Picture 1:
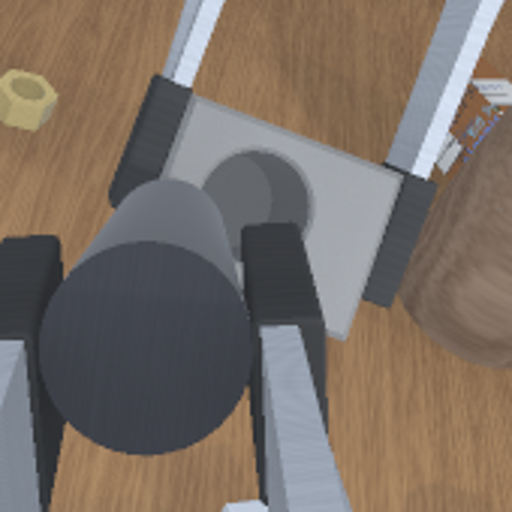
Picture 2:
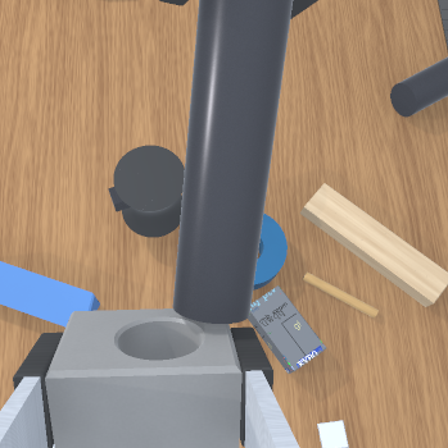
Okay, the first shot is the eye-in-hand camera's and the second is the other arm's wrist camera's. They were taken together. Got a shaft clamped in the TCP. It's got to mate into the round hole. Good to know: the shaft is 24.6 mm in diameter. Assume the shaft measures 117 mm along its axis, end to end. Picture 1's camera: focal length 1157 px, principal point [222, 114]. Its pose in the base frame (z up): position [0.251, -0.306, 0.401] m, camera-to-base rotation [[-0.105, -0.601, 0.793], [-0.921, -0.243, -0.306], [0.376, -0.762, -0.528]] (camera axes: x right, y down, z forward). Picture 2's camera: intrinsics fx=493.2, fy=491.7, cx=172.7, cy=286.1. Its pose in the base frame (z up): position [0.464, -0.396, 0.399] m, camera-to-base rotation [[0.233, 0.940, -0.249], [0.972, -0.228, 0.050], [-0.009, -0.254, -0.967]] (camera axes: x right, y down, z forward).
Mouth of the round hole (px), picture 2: [159, 336]
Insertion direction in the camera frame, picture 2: [0.02, 0.92, 0.38]

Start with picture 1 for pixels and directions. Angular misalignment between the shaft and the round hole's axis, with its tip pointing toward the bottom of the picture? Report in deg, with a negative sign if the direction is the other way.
-2

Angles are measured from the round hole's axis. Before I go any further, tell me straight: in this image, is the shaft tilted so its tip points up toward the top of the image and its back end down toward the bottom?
Yes
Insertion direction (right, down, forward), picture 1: [-0.15, 0.03, 0.99]
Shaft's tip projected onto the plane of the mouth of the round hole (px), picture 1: [166, 234]
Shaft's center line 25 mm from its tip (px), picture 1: [165, 249]
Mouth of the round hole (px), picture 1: [255, 207]

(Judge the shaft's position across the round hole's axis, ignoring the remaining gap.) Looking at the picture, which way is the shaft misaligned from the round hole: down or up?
Down

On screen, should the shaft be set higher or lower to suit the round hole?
higher

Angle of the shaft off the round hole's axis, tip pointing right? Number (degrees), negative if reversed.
7
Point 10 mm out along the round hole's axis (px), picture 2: [158, 306]
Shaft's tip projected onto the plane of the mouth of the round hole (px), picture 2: [211, 317]
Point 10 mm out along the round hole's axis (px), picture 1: [263, 209]
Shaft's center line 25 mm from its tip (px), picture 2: [219, 232]
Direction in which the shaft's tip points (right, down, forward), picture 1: [-0.03, 0.00, 1.00]
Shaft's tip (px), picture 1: [167, 235]
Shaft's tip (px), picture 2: [211, 309]

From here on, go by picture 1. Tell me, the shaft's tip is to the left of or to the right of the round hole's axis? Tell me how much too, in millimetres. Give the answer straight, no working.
19.7 mm left

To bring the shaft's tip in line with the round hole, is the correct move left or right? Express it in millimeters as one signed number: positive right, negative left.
19.7
